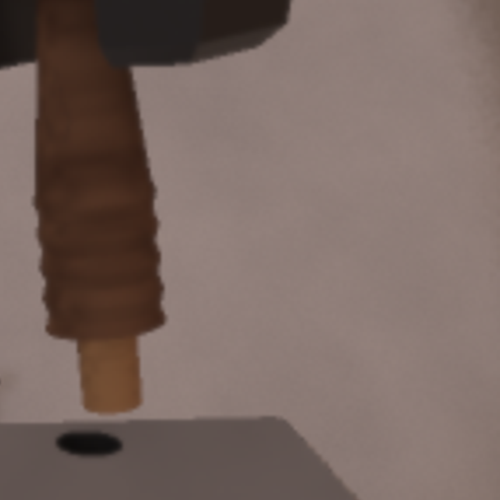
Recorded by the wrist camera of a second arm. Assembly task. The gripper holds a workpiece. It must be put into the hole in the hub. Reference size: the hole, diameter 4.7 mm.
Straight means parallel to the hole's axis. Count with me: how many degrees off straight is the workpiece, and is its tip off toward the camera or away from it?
3 degrees, toward the camera.
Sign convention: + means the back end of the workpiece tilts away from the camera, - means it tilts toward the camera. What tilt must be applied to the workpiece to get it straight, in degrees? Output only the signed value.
-3
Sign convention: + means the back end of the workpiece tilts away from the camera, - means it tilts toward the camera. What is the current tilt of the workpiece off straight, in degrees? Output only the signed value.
+3
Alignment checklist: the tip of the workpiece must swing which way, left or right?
left
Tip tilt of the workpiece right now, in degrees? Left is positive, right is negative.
-7°
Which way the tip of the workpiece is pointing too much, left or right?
It points too much to the right.
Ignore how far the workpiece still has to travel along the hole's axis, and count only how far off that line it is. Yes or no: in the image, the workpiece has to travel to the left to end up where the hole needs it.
Yes
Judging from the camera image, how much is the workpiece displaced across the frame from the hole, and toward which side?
2 mm toward the right
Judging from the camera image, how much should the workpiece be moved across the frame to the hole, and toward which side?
2 mm toward the left
